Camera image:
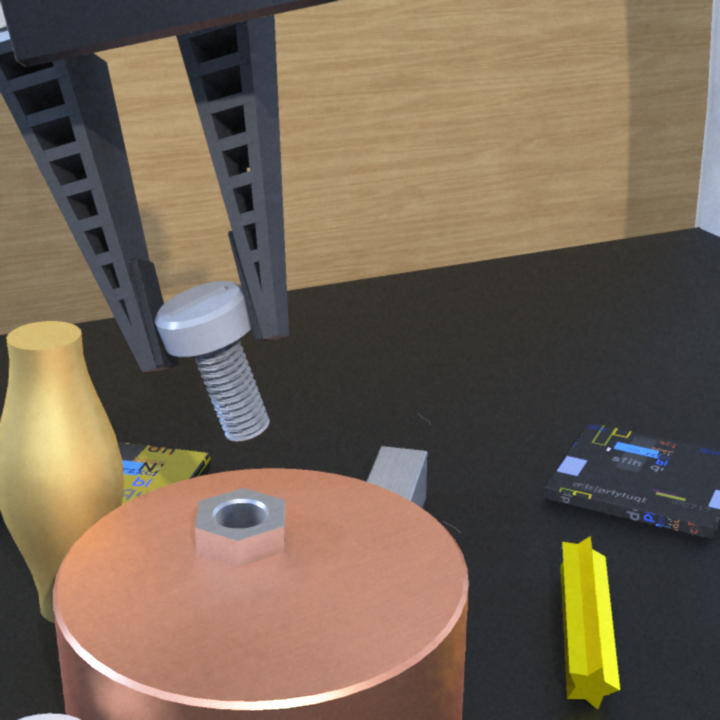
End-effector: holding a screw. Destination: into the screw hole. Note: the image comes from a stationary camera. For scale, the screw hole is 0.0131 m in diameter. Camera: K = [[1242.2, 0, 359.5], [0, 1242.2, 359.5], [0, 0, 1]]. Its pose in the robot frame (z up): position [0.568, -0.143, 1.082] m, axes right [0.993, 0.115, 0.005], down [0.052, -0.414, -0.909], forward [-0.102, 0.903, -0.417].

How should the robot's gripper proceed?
Swing the screw's back end 16.8 degrees to the right, pivoting on its tip. Move the screw 2.7 mm to the left and 1.4 mm away from the viewer. Then push it straight in.
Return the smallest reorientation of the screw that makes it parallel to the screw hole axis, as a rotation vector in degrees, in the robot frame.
[-4, 16, 0]
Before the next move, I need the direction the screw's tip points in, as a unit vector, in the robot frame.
[0.28, 0.07, -0.96]
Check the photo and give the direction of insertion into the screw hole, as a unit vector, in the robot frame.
[0.00, 0.00, -1.00]
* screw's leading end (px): (247, 429)
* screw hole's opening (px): (240, 513)
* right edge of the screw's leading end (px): (269, 422)
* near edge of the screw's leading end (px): (248, 439)
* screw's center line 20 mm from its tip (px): (221, 360)
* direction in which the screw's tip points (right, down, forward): [0.28, 0.86, 0.43]
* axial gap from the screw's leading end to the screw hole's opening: 25.3 mm
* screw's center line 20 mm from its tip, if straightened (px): (245, 356)
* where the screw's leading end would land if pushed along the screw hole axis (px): (251, 515)
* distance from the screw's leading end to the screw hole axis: 3.0 mm
